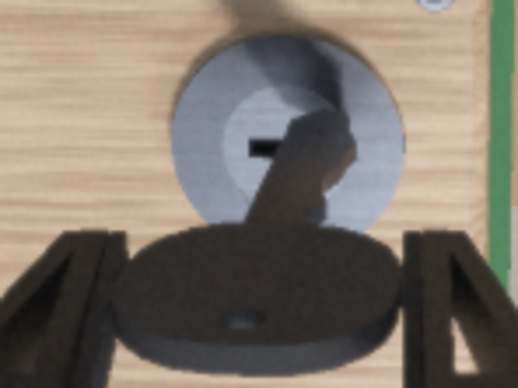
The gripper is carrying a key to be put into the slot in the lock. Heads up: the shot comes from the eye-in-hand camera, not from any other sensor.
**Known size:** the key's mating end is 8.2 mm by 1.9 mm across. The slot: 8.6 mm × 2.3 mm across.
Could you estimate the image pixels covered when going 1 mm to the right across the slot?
9.2

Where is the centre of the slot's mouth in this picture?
(287, 148)

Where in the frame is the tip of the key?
(334, 117)

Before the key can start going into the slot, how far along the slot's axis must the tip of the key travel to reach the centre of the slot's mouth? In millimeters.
1.3 mm

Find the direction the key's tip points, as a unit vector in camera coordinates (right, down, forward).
[0.12, -0.40, 0.91]

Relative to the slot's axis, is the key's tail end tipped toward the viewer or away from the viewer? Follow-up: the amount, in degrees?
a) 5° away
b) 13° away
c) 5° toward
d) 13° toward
a

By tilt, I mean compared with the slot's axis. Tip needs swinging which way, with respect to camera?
Away from the camera.

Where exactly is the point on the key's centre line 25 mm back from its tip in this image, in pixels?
(294, 211)

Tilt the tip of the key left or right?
Left

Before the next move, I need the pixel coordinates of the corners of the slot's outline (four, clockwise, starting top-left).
(247, 137), (326, 138), (327, 159), (248, 157)

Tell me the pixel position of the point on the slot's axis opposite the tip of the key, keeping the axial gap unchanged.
(286, 152)

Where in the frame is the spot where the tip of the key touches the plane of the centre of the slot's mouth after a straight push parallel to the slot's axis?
(335, 113)

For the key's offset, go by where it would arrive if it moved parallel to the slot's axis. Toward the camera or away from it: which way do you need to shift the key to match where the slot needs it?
Away
